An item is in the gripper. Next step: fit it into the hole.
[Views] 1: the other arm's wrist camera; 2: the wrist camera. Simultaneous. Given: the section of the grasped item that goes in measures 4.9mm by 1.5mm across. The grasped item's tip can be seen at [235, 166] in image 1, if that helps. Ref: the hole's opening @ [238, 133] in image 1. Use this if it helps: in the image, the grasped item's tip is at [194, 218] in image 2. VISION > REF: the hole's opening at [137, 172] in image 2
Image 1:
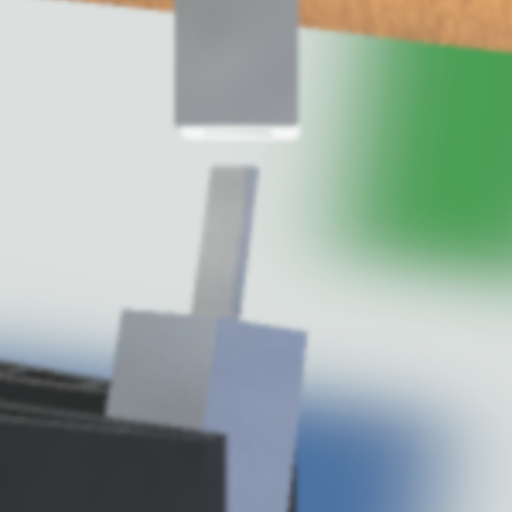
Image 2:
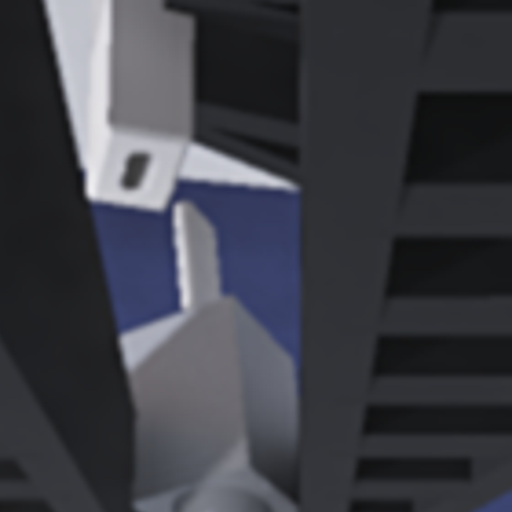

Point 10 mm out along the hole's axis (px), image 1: [237, 255]
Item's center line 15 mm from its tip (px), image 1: [209, 360]
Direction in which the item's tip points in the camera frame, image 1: [0.12, -0.98, 0.19]
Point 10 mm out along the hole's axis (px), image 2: [134, 287]
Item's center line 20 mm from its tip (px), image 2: [215, 442]
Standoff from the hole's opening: 3.2 mm
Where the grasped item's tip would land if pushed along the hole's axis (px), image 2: [195, 182]
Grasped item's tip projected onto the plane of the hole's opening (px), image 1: [235, 125]

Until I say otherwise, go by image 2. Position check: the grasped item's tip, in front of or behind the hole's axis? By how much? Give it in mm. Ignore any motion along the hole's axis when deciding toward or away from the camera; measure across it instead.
Behind, 0.9 mm

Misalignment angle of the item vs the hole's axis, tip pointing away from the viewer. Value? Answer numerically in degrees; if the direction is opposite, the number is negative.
6

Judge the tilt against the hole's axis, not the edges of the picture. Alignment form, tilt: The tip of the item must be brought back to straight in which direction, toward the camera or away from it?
The tip must be brought back 6° toward the camera.

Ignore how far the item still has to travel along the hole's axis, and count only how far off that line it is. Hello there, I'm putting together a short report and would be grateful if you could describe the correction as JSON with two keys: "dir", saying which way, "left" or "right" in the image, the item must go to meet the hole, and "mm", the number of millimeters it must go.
{"dir": "left", "mm": 4.6}

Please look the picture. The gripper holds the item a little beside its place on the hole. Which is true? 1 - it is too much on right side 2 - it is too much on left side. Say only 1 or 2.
1

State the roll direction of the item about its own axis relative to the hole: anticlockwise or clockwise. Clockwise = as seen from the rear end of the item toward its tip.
Anticlockwise

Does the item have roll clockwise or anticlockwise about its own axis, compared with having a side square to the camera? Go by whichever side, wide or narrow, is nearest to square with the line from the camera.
Anticlockwise

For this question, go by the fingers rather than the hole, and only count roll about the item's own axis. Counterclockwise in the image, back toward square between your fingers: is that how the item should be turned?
No

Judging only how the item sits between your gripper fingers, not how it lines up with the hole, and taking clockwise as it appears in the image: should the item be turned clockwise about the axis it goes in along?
Yes

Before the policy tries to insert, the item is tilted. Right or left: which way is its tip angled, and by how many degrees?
Left, 5 degrees

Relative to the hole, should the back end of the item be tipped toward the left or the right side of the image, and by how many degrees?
Toward the left side, 5 degrees

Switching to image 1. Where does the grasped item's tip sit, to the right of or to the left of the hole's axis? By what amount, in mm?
Left, 0.2 mm
